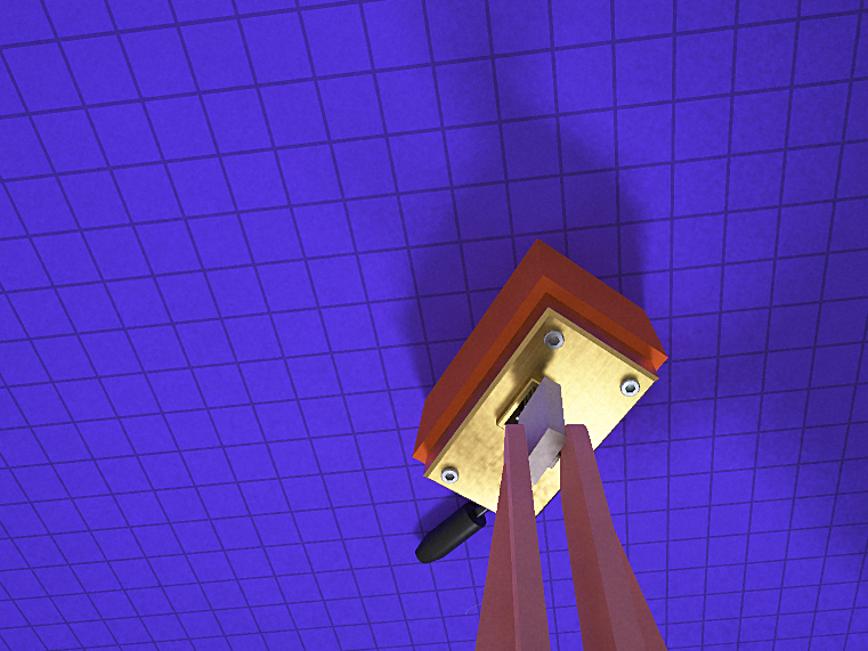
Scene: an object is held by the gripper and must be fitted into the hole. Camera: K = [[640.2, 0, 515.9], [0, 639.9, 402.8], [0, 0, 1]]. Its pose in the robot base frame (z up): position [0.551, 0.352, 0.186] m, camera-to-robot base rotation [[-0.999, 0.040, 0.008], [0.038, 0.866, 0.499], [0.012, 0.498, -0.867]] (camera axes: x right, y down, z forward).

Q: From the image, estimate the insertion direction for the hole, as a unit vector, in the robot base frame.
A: [0.00, 0.00, -1.00]
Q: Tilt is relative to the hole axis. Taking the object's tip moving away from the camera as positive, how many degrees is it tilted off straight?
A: -2°
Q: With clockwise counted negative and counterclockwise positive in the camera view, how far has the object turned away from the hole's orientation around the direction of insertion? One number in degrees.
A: +6°
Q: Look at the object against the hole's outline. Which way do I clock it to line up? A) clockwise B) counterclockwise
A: A
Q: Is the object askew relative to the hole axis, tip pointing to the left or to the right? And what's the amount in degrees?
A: 1 degree right
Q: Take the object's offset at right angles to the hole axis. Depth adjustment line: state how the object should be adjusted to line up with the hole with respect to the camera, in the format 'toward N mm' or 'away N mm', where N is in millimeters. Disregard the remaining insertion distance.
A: away 3.8 mm
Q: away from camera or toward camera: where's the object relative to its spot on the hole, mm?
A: toward camera, 3.8 mm
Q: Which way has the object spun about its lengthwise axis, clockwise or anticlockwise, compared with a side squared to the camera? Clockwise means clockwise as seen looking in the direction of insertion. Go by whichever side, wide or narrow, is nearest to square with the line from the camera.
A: Clockwise
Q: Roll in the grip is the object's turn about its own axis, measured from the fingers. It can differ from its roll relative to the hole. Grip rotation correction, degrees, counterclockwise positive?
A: +26°
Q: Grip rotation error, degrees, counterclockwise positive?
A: -26°
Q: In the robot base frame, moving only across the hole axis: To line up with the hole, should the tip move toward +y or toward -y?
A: +y
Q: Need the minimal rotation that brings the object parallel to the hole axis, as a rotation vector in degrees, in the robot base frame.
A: [2, -1, 0]
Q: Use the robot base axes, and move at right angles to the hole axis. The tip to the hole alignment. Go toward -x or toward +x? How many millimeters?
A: 3.2 mm +x
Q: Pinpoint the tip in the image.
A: [539, 400]
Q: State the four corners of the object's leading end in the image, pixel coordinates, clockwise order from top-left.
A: [544, 376], [560, 384], [534, 423], [518, 416]
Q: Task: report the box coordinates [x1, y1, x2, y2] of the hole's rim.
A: [503, 385, 549, 433]
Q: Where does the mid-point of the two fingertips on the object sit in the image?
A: [540, 443]
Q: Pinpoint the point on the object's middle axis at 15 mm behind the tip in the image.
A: [540, 435]
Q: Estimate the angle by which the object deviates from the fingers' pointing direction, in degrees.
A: 7
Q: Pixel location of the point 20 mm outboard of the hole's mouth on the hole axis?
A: [528, 455]
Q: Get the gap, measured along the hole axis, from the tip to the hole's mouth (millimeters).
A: 2.2
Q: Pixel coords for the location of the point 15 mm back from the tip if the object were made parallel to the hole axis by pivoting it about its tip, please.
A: [542, 433]
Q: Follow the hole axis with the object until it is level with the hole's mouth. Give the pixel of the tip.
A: [538, 395]
